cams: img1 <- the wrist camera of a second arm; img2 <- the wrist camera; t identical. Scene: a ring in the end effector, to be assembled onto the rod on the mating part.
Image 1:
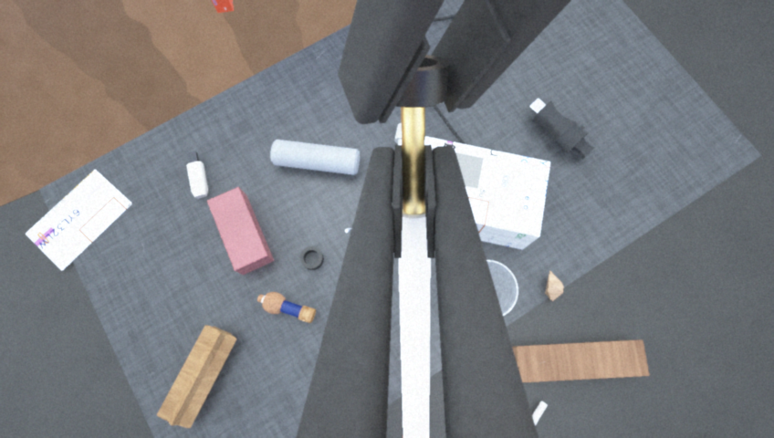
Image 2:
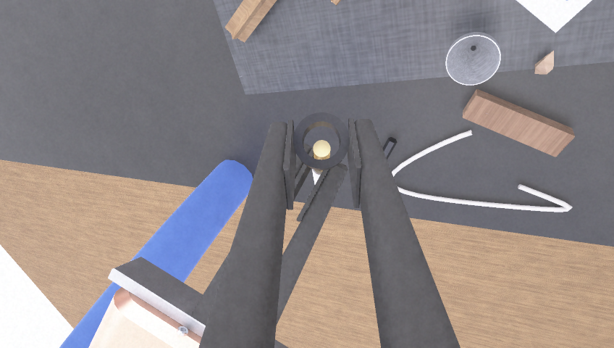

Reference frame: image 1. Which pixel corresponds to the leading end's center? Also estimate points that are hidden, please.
(410, 96)

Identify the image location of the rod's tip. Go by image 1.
(412, 102)

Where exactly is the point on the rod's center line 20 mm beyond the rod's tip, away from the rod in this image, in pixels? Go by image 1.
(412, 25)

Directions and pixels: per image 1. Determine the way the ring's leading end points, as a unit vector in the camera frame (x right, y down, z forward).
[-0.02, 0.85, 0.53]

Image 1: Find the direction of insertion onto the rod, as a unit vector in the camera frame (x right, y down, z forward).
[0.03, 0.90, 0.44]

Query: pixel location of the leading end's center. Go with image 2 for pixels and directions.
(321, 144)

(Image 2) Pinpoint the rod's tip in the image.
(321, 148)

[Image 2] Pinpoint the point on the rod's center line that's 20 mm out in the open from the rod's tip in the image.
(321, 134)

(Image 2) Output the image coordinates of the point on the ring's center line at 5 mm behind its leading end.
(321, 142)

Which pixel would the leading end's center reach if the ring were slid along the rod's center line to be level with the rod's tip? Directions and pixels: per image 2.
(321, 144)

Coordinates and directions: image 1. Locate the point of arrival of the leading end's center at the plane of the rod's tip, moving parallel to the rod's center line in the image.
(410, 101)

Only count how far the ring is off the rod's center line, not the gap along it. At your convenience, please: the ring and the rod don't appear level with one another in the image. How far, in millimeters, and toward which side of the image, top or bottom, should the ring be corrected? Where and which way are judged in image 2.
Toward the bottom, 1.5 mm

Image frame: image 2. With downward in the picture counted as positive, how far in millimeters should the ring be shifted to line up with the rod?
+1.5 mm

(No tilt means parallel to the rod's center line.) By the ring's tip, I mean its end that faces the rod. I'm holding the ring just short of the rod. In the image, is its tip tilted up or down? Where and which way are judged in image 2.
Up

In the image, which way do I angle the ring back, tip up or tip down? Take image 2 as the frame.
Tip down

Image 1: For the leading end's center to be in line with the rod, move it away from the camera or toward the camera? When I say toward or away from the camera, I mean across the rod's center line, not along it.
toward

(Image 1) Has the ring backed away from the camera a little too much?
Yes
